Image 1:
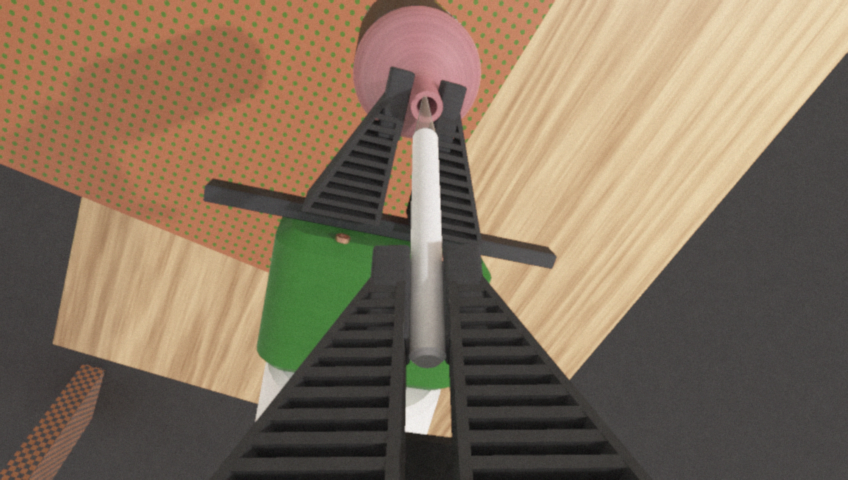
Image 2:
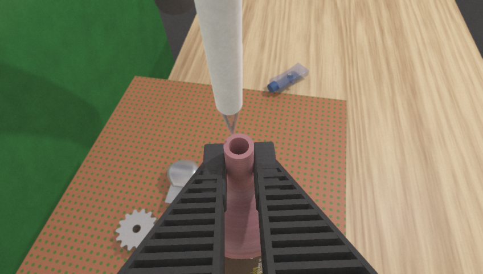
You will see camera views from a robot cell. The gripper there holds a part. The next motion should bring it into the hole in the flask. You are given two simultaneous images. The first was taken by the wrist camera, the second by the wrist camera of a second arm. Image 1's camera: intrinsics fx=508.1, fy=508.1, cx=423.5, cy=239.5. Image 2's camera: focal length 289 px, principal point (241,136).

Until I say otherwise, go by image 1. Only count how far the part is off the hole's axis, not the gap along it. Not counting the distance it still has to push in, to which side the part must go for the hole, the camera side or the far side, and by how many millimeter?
To the far side, 4 mm.
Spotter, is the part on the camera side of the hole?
Yes
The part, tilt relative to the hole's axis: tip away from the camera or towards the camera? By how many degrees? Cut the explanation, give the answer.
towards, 14°
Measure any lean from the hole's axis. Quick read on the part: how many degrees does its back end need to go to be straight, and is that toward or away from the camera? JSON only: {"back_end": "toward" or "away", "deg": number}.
{"back_end": "toward", "deg": 14}
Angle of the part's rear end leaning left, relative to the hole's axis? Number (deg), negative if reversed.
+9
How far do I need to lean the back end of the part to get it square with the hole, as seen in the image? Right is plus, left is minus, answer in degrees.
9°
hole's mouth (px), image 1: (426,107)
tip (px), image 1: (424,96)
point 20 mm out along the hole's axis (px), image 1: (433,127)
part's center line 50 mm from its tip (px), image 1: (425,209)
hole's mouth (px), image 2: (238,145)
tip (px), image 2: (232,132)
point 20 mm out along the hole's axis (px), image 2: (236,104)
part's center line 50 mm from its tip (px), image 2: (220,24)
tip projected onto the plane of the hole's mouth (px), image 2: (232,137)
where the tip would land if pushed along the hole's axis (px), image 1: (423,94)
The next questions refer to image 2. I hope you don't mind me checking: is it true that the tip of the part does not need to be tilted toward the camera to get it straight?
No
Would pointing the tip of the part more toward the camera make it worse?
No
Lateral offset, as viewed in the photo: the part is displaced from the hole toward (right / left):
Left
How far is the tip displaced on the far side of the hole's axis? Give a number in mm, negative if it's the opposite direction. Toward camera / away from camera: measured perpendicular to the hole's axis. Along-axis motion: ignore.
+4
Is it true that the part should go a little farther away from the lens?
No
